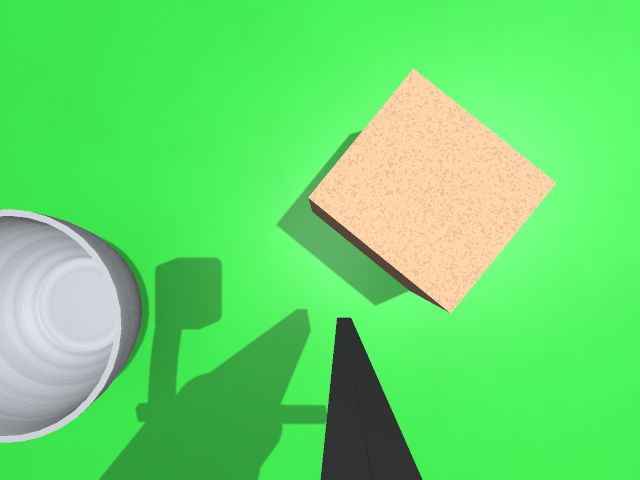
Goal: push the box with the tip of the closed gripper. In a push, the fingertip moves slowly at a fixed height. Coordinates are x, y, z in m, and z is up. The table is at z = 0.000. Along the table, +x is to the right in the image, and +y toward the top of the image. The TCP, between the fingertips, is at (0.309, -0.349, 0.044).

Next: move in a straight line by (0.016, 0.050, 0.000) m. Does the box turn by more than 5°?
Yes.
